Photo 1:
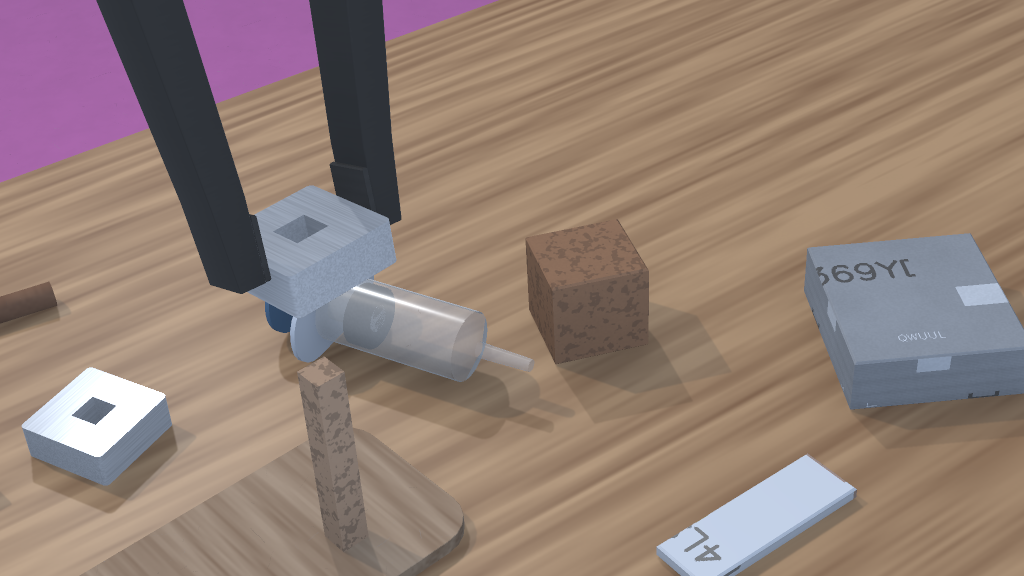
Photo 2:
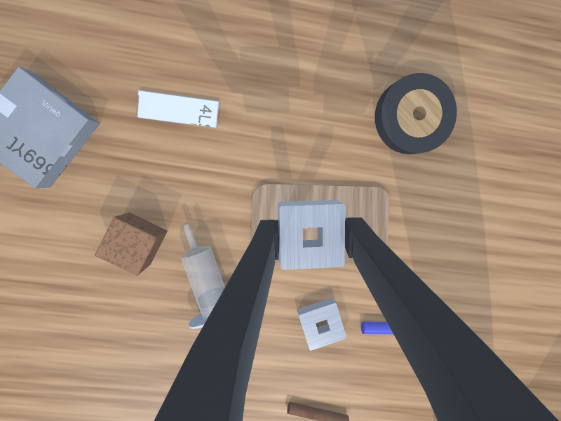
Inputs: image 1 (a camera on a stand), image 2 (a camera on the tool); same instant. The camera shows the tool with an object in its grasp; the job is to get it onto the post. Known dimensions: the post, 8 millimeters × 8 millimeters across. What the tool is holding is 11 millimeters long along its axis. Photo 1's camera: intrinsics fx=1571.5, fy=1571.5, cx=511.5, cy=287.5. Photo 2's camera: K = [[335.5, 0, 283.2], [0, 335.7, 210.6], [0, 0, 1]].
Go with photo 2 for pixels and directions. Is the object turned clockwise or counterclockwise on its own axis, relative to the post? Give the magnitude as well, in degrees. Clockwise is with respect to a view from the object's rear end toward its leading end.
counterclockwise, 3 deg
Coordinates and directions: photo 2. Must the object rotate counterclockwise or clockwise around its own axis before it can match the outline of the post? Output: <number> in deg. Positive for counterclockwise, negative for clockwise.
-3
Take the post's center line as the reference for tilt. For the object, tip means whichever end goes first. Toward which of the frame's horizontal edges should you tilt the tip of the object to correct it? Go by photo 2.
Toward the bottom edge
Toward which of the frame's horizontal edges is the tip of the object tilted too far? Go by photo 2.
Toward the top edge
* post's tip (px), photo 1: [320, 371]
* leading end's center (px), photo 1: [309, 270]
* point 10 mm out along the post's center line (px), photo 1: [315, 338]
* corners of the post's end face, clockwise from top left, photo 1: [297, 371], [324, 356], [344, 371], [317, 387]
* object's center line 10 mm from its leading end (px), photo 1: [301, 232]
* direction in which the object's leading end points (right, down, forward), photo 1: [0.12, 0.84, 0.53]
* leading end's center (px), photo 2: [308, 230]
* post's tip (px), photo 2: [302, 222]
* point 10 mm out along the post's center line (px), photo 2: [305, 225]
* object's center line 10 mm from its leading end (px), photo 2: [312, 236]
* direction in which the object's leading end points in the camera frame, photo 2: [-0.09, -0.20, 0.98]
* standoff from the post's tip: 28.8 mm
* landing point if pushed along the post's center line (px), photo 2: [300, 222]
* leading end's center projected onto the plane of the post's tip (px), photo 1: [325, 368]
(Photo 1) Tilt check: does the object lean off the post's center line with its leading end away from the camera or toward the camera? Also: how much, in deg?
toward, 5 deg
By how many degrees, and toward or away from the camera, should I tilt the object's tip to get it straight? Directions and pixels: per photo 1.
5 degrees, away from the camera.
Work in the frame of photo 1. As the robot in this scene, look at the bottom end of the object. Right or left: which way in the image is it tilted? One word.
right
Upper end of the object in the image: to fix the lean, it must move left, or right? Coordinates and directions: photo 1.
right
